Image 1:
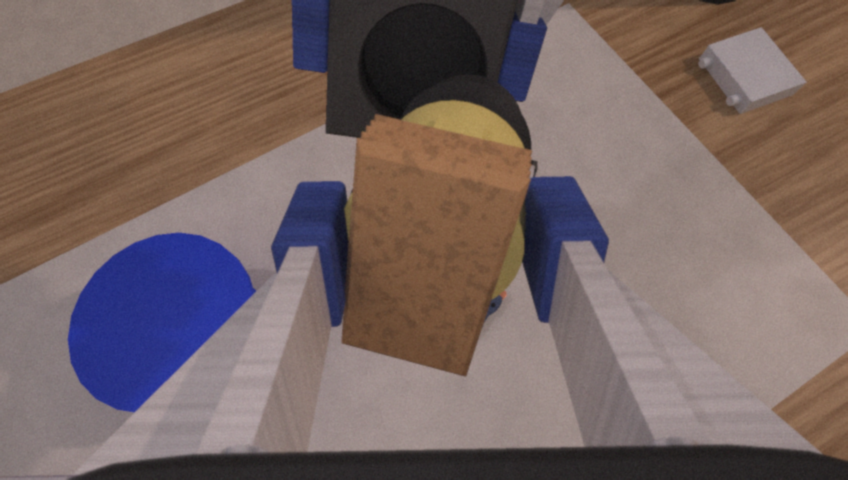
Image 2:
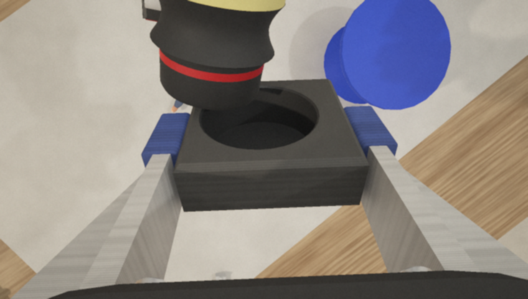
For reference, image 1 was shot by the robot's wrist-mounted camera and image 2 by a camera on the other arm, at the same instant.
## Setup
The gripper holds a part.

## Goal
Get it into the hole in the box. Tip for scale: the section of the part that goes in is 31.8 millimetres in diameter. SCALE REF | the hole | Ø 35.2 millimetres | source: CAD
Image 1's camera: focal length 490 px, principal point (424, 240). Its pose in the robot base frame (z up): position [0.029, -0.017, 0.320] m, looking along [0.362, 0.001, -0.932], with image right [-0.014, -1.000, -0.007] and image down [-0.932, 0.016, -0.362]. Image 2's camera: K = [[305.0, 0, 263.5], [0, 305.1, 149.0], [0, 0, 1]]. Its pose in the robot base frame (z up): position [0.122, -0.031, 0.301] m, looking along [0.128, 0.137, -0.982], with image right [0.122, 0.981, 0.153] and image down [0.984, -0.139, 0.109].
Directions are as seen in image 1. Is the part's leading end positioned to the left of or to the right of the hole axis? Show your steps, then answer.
Tip at (469, 127), hole at (422, 73)
Gap along the axis ≈ 3.4 mm
Pushed straight in, it lands at (468, 122)
Its miss has a component of 39.1 px to the right
Scale that way ≈ 3.45 px/mm
Offset = 39.1 / 3.45 = 11.3 mm
Final answer: right
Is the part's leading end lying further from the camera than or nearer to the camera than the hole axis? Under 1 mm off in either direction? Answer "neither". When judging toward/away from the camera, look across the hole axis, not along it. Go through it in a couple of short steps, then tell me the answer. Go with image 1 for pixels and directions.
Image 1: tip at (469, 127), hole at (422, 73)
Image 2: tip at (210, 85), hole at (259, 112)
Let g be the gap along the axis, d the offset away from image 1's camera, and s the offset to the right in image 1
s ≈ 11.3 mm
In image 1 it looks 15.3 mm out along the axis: 0.32 g + 0.94 d - 0.11 s = 15.3
In image 2 it looks 9.5 mm out along the axis: 0.85 g + 0.5 d - 0.15 s = 9.5
Solving: g = 3.5 mm, d = 16.4 mm
Final answer: further
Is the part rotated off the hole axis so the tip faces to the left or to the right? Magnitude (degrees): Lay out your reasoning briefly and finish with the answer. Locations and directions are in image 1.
Tip at (469, 127)
50 mm back along its center line: (438, 217)
If it were straight, that would be at (488, 227)
The difference has a component of 48.0 px to the left
At about 4.71 px/mm, that's 48.0 / 4.71 = 10.2 mm
Its tail end leans asin(10.2 / 50) = 12° that way, so its tip points to the right
Final answer: right, 12°
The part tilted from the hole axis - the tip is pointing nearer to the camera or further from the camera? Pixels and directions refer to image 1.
further
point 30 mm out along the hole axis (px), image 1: (423, 116)
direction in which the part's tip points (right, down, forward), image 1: [0.20, -0.57, 0.80]
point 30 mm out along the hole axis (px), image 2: (254, 6)
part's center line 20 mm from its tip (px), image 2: (216, 23)
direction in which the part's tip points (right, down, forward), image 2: [-0.19, 0.77, 0.61]
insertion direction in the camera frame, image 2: [0.02, 0.78, 0.62]
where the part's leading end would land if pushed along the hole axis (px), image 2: (212, 94)
